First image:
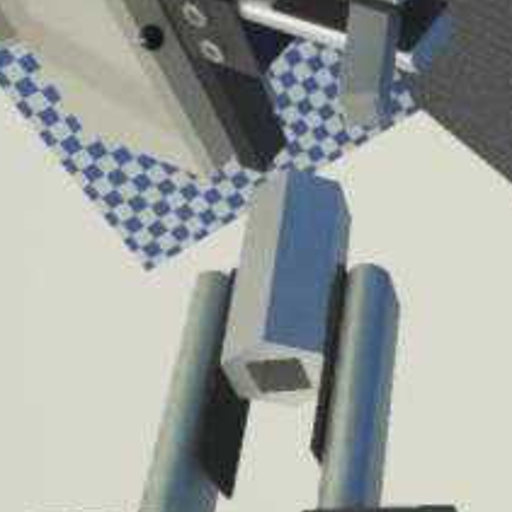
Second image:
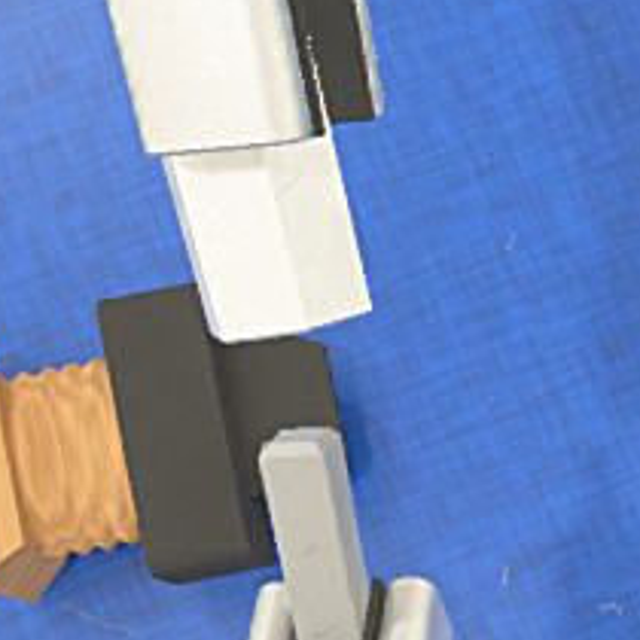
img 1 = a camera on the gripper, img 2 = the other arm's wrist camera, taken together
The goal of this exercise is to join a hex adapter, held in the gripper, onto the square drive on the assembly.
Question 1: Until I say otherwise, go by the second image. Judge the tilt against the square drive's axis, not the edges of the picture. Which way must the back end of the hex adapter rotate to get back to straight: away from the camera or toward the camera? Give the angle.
Toward the camera, 5°

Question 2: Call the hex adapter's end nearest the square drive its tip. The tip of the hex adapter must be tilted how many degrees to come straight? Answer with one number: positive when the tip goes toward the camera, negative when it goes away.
-5°

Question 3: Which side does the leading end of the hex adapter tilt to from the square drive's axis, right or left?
right

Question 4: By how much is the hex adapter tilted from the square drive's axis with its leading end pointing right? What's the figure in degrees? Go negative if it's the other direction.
4

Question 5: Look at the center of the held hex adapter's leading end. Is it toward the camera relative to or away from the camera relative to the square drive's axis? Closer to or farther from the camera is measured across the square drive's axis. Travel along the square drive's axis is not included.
toward

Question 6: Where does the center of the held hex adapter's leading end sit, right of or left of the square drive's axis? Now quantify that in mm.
1.3 mm right
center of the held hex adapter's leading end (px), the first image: [302, 202]
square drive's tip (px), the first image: [362, 115]
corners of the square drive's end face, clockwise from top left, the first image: [339, 103], [375, 100], [384, 126], [349, 129]
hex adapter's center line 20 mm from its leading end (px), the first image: [288, 311]
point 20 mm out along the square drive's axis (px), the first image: [347, 223]
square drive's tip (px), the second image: [298, 435]
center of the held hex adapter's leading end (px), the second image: [291, 325]
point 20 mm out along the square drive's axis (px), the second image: [253, 214]
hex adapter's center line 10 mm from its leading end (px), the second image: [259, 200]
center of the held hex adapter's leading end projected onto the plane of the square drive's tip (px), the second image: [318, 462]
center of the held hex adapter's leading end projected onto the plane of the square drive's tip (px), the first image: [313, 139]

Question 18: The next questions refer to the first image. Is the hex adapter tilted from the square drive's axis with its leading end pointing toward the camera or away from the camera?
away

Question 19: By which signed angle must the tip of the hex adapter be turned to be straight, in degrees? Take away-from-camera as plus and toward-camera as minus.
-6°
